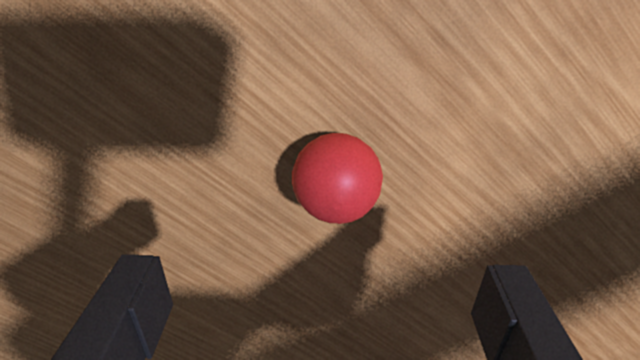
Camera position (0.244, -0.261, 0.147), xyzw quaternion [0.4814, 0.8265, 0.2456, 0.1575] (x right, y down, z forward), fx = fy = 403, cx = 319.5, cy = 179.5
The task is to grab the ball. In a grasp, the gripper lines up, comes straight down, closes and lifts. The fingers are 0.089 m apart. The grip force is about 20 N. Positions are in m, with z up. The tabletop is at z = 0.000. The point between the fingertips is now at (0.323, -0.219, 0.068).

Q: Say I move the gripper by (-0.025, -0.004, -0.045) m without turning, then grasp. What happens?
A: It slips out as the fingers close.
